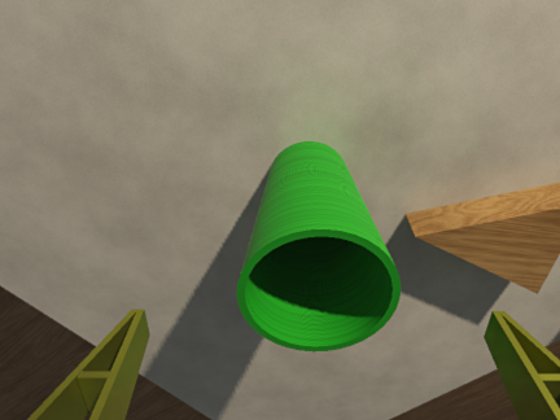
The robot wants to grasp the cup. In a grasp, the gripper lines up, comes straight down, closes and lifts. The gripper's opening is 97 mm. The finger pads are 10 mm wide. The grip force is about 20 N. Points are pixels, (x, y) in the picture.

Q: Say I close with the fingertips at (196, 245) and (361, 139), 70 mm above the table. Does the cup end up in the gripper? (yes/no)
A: no
